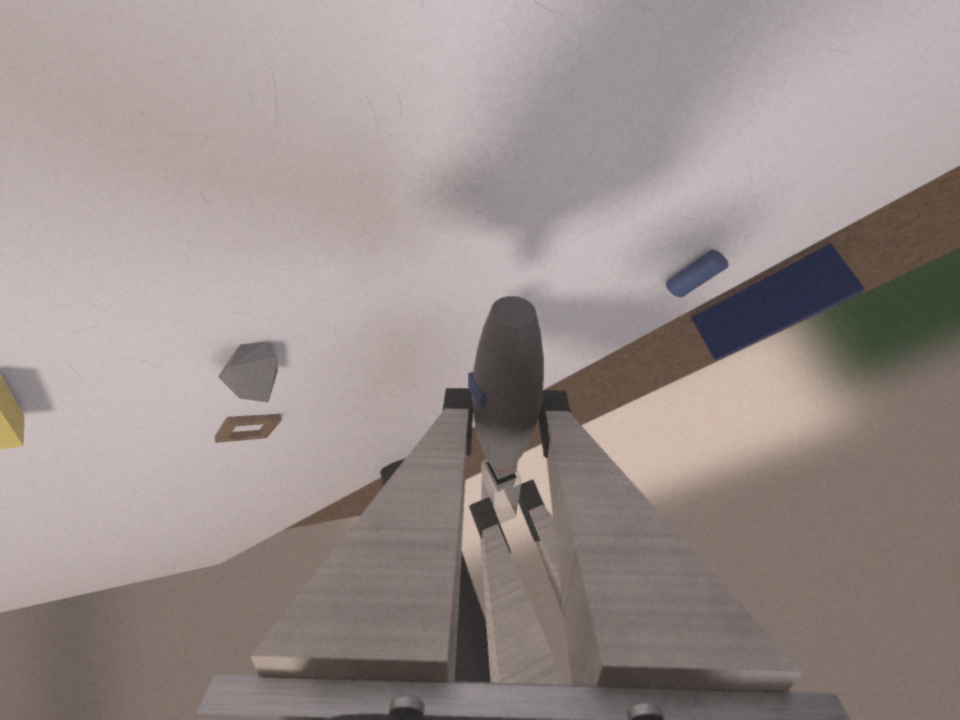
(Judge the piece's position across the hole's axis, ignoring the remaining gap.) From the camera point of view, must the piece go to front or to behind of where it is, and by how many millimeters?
To behind, 10.2 mm
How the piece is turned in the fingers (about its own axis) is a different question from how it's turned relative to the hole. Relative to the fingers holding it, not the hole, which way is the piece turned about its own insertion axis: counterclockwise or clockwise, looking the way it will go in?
Counterclockwise
